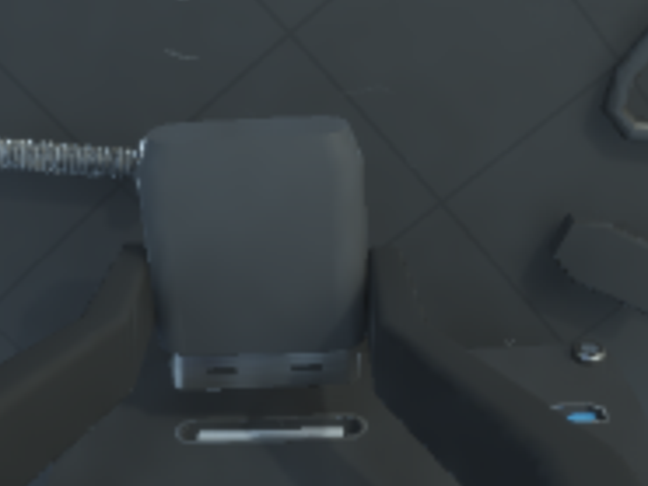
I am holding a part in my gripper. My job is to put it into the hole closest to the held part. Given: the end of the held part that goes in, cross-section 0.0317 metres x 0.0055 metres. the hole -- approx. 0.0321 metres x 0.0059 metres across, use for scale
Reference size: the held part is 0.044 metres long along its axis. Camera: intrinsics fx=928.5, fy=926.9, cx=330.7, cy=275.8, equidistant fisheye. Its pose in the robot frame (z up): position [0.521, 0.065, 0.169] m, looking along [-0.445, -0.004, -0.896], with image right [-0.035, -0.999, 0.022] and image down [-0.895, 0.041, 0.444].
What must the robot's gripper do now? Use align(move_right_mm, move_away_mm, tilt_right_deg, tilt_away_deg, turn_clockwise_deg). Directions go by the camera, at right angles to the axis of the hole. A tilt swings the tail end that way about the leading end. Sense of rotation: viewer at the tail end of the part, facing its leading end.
align(0.0, -0.2, 0, 0, 0)

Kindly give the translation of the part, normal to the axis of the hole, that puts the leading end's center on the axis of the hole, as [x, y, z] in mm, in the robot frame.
[0.0, 0.0, 0.2]

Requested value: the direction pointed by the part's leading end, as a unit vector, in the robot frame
[-1.00, 0.00, 0.00]

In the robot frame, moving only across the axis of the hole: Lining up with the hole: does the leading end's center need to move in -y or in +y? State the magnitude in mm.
0.0 mm

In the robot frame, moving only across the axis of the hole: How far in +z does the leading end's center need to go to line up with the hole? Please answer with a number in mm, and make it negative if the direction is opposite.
+0.2

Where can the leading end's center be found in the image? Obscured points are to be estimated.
(266, 379)

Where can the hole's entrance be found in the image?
(270, 429)

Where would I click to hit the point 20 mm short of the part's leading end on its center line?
(257, 273)

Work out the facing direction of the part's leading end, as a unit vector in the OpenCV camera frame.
[0.03, 0.89, 0.45]

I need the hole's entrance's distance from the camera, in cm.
16.2 cm

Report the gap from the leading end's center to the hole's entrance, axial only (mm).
10.3 mm

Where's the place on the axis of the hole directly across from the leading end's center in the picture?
(266, 379)

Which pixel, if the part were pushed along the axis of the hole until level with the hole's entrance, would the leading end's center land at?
(270, 428)
